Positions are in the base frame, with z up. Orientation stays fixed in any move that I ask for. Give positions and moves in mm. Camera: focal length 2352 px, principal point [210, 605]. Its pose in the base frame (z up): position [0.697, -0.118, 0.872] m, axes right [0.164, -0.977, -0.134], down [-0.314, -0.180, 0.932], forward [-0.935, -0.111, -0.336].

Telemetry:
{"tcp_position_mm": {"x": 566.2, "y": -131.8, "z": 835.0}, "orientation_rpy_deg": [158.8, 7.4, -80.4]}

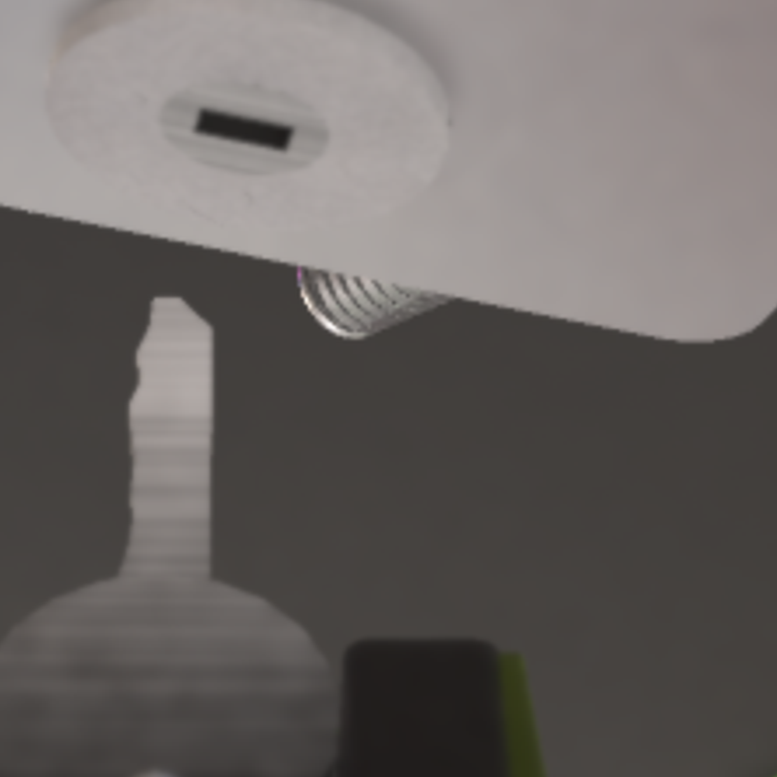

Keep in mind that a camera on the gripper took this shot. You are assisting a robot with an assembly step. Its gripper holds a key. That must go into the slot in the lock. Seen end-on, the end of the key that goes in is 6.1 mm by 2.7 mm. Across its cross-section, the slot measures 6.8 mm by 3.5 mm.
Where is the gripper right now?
{"x": 566.2, "y": -131.8, "z": 835.0}
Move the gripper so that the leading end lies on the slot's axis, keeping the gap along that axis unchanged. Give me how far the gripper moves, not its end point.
{"x": 0.6, "y": -3.3, "z": 0.0}
